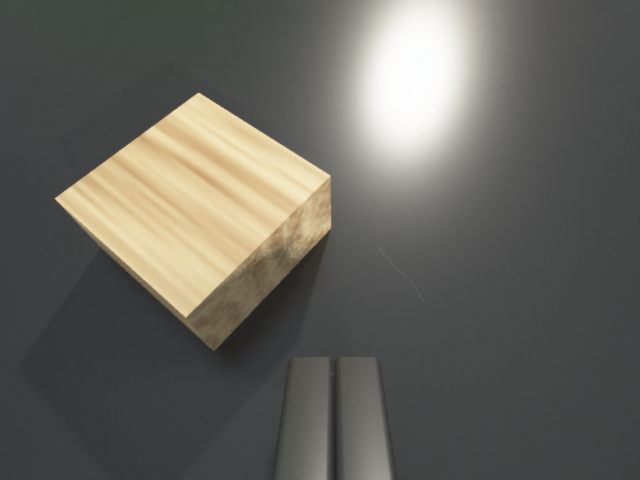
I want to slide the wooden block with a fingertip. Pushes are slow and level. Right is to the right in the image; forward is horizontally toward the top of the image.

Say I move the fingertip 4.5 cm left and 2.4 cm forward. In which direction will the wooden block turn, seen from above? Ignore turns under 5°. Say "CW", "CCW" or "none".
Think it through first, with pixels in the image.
The push goes from (334, 376) to (170, 288).
In the image, it goes mostly left.
The center of mass is at (205, 214). Projected to the push's height, it's at (210, 225).
The push's line passes below the center of mass.
Pushing left, below the center of mass, turns it clockwise.
Answer: CW

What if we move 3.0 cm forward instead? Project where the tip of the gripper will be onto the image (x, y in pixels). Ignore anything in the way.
(332, 267)

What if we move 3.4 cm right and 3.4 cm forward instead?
(452, 255)

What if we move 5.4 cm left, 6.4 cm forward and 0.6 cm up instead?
(158, 164)
